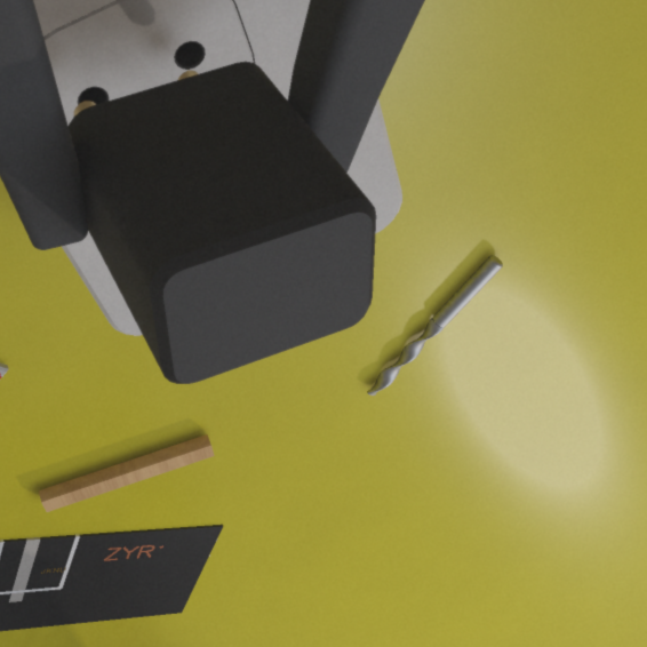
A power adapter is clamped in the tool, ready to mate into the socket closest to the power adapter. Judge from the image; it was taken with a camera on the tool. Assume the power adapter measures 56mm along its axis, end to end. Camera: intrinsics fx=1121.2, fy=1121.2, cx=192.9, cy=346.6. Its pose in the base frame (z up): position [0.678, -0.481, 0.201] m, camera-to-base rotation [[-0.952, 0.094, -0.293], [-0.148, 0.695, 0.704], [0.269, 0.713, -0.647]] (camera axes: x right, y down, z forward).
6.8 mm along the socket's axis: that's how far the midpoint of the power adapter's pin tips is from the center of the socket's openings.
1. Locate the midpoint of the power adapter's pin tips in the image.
[136, 95]
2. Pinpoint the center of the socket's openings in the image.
[141, 77]
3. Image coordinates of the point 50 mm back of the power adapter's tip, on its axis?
[253, 272]
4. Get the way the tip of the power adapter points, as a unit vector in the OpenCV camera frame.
[-0.37, -0.66, 0.65]
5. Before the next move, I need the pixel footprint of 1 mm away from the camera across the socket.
4.6
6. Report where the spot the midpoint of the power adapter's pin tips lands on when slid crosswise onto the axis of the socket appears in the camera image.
[150, 99]
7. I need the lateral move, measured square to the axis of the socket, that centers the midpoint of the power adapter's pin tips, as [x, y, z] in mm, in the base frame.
[-2.6, 1.0, 0.0]
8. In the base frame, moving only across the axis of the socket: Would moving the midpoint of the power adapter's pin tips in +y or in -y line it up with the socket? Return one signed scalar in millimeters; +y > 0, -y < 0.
1
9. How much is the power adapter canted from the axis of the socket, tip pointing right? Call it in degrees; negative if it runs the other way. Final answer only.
-6
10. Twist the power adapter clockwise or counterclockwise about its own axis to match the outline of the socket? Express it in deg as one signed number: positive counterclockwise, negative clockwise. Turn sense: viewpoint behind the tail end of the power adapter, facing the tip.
15
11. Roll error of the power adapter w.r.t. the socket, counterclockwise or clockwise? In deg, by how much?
clockwise, 15°
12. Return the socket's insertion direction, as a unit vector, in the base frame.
[0.00, 0.00, -1.00]
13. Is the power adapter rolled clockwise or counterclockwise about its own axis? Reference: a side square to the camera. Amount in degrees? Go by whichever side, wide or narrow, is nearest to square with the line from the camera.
clockwise, 21°
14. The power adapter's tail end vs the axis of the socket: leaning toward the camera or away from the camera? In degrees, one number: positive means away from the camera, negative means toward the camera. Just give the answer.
0
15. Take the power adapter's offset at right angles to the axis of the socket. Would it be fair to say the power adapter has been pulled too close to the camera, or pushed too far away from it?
pulled
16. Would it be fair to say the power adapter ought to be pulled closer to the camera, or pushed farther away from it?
pushed
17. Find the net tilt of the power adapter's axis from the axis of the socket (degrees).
6°
